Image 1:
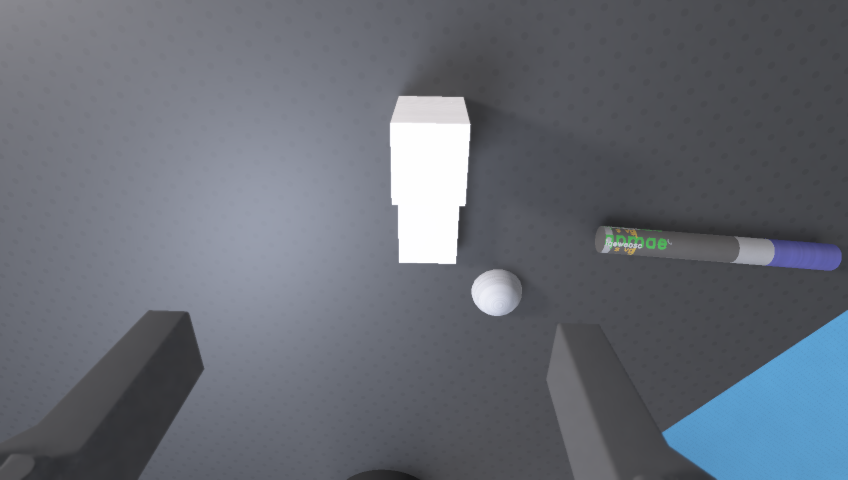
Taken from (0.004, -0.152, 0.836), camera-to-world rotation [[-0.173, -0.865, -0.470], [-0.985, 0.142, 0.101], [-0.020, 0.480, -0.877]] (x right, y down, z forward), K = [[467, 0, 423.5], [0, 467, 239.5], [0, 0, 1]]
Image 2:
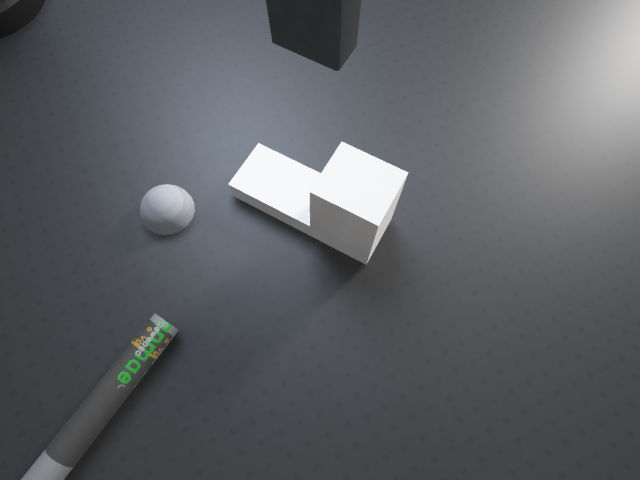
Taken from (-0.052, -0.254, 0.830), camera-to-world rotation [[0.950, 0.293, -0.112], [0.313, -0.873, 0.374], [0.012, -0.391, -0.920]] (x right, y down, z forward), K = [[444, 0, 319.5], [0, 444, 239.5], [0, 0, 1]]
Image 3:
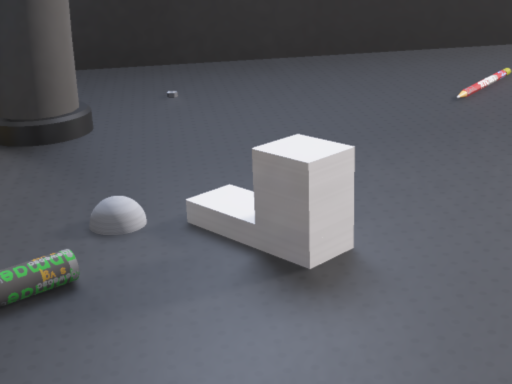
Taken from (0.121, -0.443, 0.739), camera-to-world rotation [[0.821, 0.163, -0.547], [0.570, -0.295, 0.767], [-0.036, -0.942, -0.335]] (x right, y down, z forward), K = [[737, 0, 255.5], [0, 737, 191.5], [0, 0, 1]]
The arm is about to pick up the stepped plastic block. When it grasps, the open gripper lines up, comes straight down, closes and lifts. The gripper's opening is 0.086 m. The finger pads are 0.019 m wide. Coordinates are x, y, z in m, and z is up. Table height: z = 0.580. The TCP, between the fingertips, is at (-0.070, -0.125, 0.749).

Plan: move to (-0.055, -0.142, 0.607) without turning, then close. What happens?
It's held firmly, and lifts cleanly.

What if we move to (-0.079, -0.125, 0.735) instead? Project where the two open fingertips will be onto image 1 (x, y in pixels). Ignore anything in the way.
(234, 333) and (541, 343)

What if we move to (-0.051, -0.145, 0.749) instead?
(247, 268) and (639, 279)

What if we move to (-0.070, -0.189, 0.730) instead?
(454, 264) and (780, 274)

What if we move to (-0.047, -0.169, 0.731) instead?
(360, 199) and (715, 209)

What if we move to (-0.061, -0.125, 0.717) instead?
(233, 245) and (526, 254)

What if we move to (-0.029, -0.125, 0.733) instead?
(156, 162) and (525, 172)

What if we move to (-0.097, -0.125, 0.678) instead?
(303, 275) and (516, 282)
